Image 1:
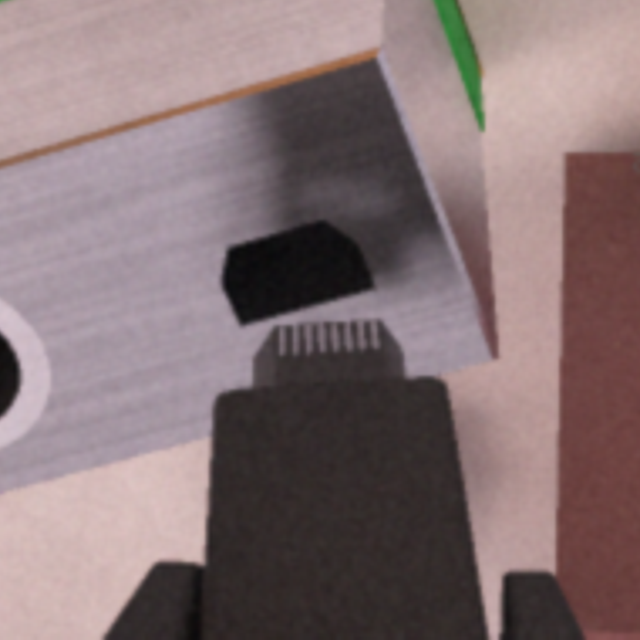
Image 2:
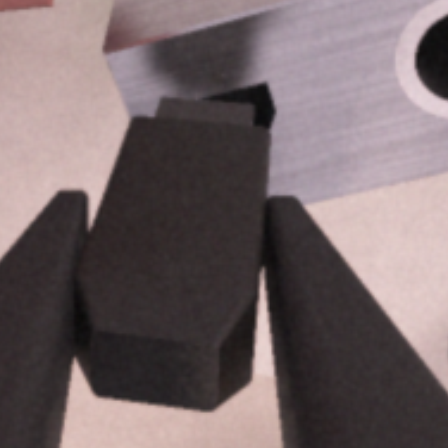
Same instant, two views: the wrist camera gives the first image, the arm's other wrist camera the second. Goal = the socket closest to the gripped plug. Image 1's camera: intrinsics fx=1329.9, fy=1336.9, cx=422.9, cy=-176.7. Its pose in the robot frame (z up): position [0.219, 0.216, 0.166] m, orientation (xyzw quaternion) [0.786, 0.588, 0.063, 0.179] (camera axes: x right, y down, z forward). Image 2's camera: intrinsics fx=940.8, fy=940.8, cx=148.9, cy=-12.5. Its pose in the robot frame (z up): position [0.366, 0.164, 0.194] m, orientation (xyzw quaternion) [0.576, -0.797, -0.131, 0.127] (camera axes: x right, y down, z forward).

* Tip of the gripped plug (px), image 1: (328, 358)
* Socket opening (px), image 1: (292, 271)
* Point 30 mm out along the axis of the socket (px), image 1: (255, 531)
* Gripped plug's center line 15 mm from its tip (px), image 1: (335, 493)
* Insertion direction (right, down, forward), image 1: [0.00, -0.32, 0.95]
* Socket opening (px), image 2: (231, 117)
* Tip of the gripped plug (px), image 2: (206, 125)
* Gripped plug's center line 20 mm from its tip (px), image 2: (189, 204)
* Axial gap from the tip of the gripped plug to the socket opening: 8 mm
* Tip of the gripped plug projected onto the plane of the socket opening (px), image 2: (206, 97)
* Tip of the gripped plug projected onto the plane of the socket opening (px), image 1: (333, 299)
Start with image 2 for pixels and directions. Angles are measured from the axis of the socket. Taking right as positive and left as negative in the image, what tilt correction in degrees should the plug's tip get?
-5.7°
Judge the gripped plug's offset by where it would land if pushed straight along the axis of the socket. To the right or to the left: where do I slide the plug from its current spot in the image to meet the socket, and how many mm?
To the right, 4 mm
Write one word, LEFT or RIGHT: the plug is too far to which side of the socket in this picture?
LEFT
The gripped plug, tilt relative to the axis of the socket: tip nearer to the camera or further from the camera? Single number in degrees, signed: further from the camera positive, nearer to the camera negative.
1.3
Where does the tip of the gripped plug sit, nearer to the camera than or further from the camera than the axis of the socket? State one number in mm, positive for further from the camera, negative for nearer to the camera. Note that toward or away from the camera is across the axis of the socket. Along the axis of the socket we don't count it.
-3
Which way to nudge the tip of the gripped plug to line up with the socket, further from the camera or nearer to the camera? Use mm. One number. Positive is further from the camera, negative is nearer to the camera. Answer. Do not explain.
3
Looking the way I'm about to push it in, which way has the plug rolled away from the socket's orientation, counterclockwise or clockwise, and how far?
Clockwise, 18.9°.
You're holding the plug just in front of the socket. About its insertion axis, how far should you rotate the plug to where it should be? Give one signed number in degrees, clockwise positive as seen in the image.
-18.9°
